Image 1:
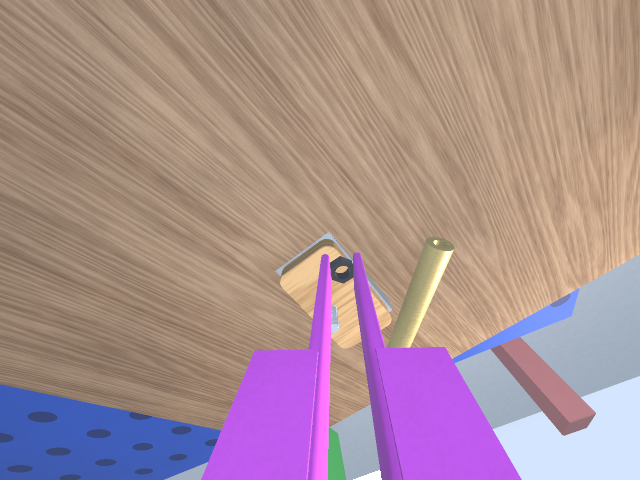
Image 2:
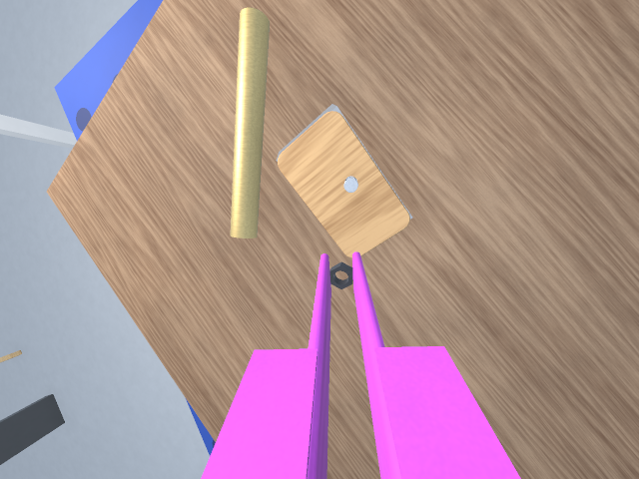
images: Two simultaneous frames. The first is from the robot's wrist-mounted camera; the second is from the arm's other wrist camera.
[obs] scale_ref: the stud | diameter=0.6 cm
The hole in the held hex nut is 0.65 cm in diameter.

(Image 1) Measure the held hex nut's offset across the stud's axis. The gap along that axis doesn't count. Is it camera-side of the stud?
Yes.
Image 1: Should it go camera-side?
No.
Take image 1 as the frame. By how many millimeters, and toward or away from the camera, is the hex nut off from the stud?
37.3 mm toward the camera.
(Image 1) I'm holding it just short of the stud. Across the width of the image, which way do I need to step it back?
To the left.
